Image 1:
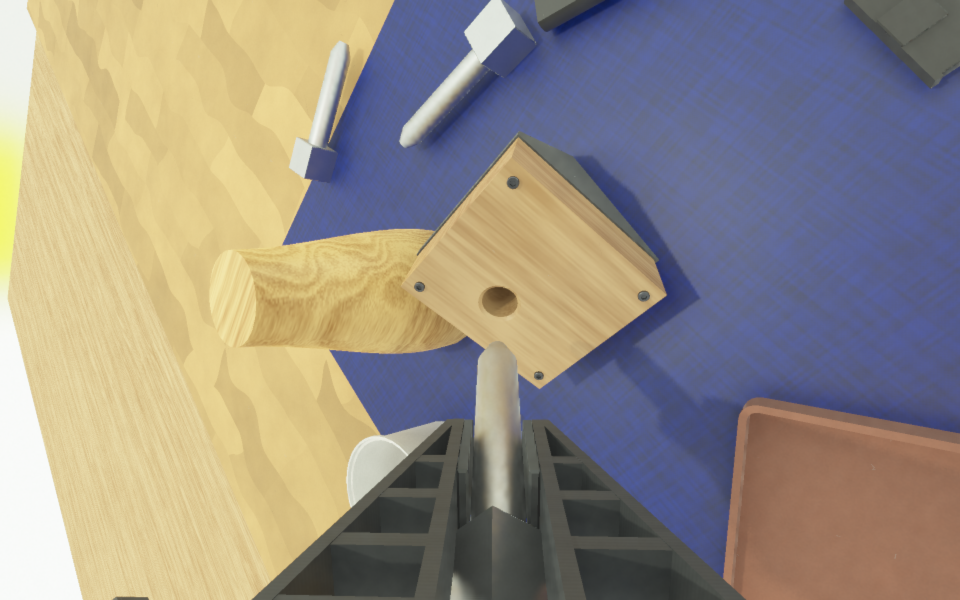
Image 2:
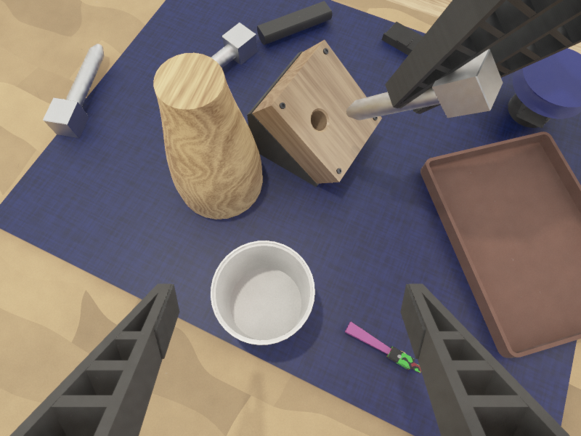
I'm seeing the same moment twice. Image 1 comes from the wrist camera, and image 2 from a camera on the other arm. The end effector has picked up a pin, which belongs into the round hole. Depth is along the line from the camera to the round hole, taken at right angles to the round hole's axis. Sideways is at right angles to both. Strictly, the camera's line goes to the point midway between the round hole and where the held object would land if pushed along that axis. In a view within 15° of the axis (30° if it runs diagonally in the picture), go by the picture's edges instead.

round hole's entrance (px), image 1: (499, 304)
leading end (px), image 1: (497, 348)
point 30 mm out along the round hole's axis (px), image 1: (488, 354)
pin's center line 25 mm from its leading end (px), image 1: (497, 404)
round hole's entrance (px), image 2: (320, 120)
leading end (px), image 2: (349, 112)
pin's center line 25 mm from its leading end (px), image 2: (382, 104)
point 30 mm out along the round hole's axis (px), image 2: (349, 111)
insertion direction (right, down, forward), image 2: [-0.54, -0.03, 0.84]
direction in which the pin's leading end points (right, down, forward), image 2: [-0.64, -0.03, 0.77]
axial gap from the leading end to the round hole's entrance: 27.1 mm
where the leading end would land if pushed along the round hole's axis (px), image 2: (322, 119)
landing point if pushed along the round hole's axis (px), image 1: (505, 303)

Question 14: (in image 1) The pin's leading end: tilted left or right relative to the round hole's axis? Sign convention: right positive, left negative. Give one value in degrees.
-7

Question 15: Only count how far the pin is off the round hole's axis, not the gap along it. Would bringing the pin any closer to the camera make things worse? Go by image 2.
No

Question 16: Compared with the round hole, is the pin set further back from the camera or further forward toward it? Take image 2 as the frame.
Further back

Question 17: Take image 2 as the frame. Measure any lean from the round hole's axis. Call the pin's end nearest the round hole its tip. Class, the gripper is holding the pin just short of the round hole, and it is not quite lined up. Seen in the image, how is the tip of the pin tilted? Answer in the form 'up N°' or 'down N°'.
up 2°

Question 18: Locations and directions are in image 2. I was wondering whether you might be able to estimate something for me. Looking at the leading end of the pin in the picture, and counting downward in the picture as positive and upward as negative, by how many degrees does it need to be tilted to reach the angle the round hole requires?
+2°
